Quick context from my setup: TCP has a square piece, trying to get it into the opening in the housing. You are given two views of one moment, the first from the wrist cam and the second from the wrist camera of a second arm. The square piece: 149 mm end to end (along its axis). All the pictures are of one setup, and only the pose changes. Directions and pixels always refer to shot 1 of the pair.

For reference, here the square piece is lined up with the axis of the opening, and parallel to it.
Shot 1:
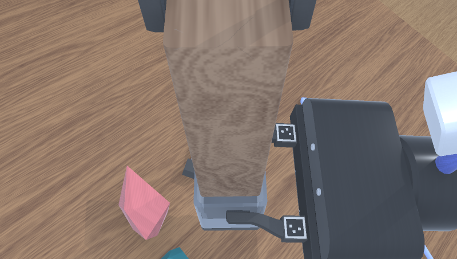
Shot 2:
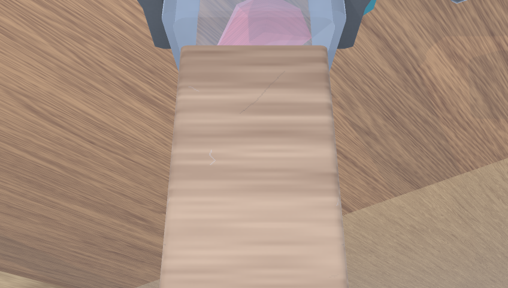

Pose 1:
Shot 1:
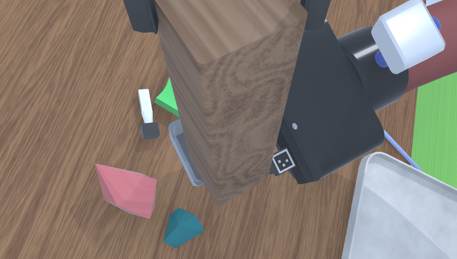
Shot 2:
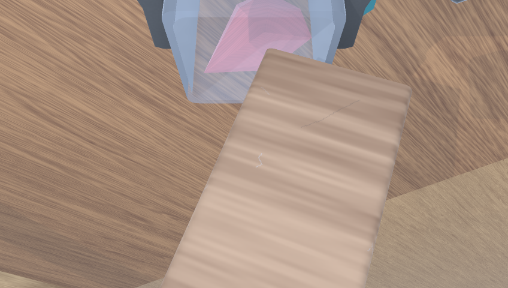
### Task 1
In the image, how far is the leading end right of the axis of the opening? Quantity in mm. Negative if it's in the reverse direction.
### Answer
10.0
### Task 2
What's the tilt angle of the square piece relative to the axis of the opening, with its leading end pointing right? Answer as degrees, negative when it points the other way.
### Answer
7.8
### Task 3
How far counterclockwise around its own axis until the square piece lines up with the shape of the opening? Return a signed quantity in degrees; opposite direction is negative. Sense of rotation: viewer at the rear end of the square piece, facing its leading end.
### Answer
-2.7
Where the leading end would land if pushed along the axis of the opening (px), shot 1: [226, 169]

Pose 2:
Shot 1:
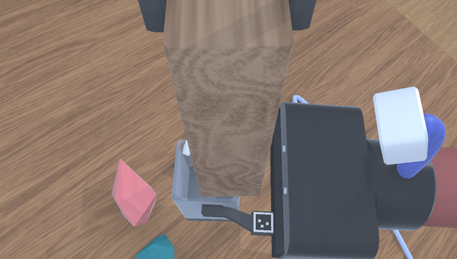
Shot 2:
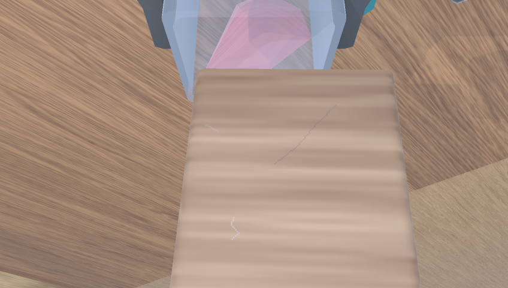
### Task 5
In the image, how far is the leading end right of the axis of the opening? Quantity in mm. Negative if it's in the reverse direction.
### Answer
17.3
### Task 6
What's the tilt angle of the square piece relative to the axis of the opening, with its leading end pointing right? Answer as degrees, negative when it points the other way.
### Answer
-2.3
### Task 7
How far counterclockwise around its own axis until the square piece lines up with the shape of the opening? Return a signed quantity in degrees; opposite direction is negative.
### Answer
-2.7
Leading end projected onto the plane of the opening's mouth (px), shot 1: [231, 181]

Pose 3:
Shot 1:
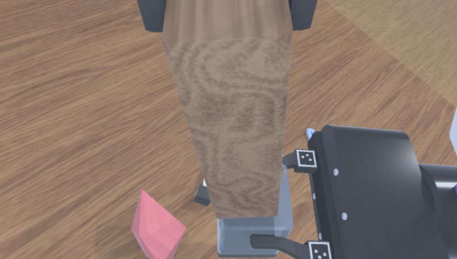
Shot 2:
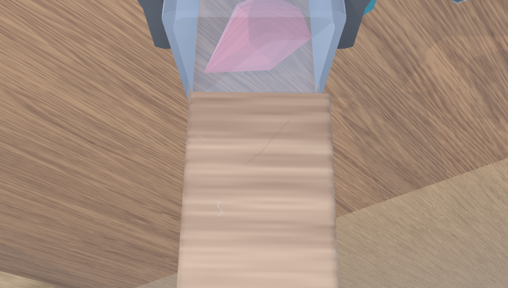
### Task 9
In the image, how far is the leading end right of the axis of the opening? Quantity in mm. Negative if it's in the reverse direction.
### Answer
-7.3
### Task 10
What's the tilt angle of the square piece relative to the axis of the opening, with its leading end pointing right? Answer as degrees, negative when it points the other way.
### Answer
7.4
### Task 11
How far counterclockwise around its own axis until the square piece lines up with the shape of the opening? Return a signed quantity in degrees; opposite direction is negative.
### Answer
0.0
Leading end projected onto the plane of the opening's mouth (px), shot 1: [243, 197]

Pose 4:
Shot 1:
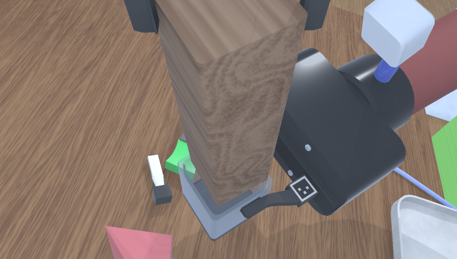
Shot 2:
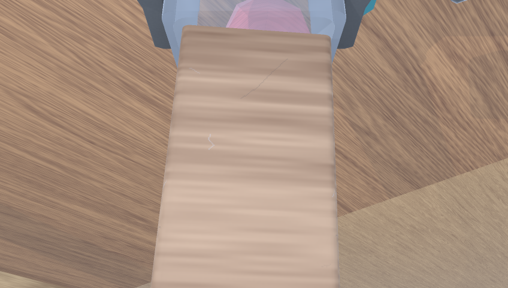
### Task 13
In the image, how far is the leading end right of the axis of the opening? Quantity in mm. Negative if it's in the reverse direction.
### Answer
2.2
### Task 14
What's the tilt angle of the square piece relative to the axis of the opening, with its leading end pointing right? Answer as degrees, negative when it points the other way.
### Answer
3.5
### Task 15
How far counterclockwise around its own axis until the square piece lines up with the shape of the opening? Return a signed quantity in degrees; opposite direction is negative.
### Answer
3.7
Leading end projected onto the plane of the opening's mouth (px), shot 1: [228, 170]
